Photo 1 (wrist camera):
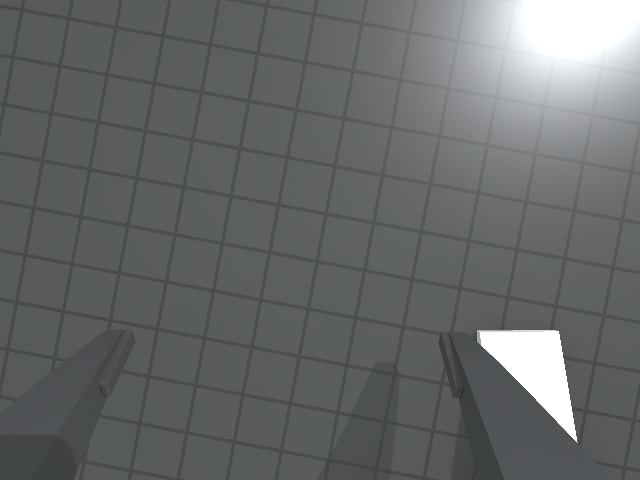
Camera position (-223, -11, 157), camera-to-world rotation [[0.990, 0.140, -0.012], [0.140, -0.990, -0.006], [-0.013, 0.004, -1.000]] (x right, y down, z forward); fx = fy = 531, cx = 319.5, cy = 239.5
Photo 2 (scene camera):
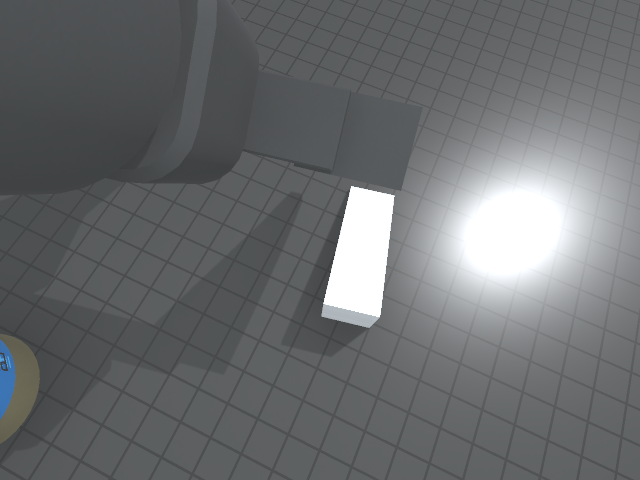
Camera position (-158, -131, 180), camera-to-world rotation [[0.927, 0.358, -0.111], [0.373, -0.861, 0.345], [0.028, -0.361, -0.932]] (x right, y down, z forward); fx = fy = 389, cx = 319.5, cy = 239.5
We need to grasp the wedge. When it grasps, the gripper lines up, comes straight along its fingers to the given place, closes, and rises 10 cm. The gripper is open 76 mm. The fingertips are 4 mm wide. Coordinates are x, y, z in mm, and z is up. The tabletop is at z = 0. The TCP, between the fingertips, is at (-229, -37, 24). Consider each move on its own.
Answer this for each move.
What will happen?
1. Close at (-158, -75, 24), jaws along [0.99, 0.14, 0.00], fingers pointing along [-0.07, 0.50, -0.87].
The fingers miss it, and close on air.
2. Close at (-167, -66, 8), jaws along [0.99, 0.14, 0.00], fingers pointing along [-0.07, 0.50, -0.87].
It's held firmly, and lifts cleanly.
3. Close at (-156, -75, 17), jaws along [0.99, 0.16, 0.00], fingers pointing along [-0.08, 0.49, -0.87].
It's held firmly, and lifts cleanly.
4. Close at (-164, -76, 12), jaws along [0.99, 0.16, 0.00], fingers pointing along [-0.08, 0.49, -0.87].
It's held firmly, and lifts cleanly.
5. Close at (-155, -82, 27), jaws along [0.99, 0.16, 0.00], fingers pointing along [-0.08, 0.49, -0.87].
The fingers miss it, and close on air.
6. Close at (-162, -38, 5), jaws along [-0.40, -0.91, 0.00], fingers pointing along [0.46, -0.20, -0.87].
It slips out as the fingers close.
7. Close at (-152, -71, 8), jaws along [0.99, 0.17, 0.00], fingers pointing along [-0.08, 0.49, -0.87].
It's held firmly, and lifts cleanly.
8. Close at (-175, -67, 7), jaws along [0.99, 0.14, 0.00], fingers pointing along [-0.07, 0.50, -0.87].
It's held firmly, and lifts cleanly.
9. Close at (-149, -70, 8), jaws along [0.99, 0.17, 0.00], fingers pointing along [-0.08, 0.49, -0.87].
It's held firmly, and lifts cleanly.
